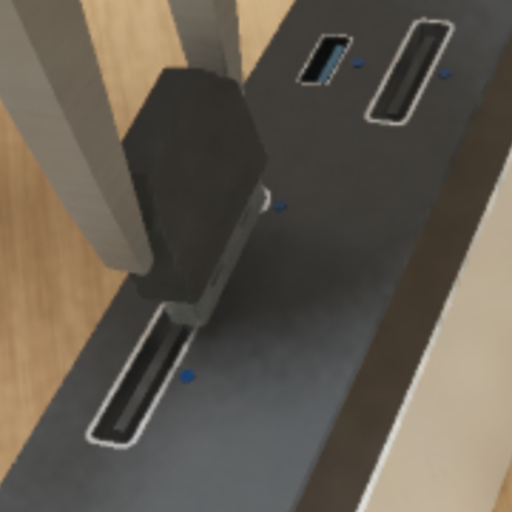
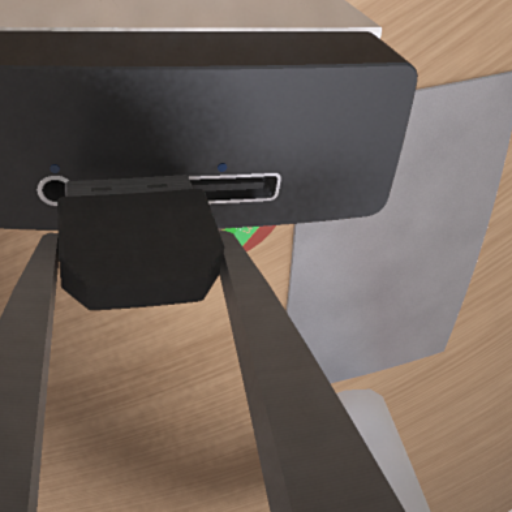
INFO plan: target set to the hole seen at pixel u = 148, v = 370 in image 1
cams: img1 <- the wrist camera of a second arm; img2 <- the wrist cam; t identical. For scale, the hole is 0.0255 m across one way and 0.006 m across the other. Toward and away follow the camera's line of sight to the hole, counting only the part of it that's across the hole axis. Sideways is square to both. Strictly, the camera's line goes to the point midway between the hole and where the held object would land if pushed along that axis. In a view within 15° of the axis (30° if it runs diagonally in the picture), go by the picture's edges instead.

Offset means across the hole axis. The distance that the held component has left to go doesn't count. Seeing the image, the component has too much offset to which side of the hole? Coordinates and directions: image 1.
The right
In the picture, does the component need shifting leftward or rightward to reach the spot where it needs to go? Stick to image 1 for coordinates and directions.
It needs shifting leftward.
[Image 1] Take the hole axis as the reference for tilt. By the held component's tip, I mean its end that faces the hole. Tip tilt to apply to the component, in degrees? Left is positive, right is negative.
+6.3°
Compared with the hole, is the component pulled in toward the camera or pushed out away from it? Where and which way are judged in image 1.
Pushed out
